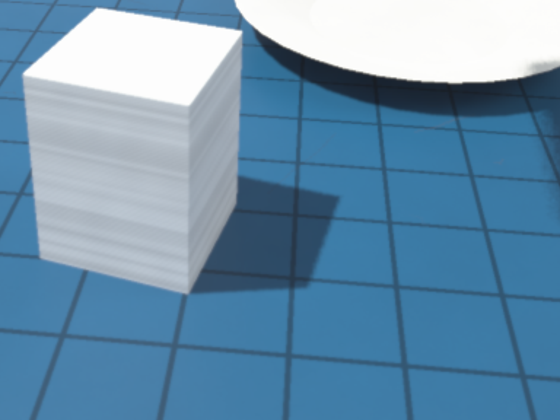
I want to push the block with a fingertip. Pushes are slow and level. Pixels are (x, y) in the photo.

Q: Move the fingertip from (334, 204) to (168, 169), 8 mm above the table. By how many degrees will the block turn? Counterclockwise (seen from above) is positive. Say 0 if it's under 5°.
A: 33
